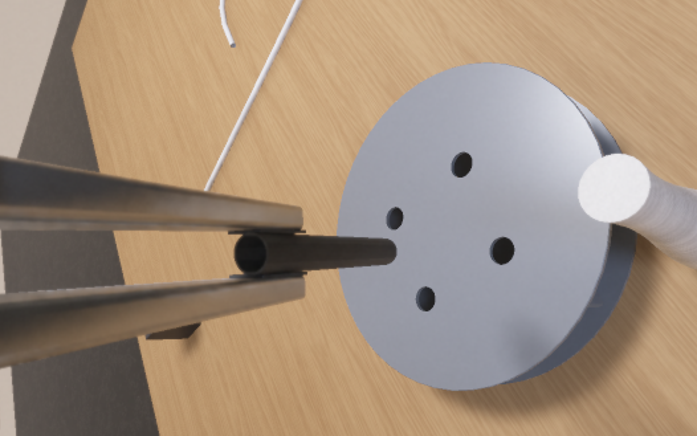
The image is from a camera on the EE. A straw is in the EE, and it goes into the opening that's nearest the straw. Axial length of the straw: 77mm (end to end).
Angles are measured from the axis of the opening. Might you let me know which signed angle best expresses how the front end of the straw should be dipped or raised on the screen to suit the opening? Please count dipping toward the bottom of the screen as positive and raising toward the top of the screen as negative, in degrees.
+3°
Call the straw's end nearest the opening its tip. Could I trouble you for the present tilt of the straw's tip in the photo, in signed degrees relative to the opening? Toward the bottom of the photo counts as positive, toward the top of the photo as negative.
-3°
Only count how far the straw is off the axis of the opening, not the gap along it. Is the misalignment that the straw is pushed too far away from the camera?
Yes
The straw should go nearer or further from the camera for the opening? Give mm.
Nearer, 7 mm.
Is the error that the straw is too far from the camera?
Yes
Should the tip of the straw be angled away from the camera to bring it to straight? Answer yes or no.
no
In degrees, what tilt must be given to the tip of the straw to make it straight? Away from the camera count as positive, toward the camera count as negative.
-21°
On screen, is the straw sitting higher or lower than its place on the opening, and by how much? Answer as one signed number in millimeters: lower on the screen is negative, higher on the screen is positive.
-7 mm
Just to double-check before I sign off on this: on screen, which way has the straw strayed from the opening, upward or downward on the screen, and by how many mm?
Downward, 7 mm
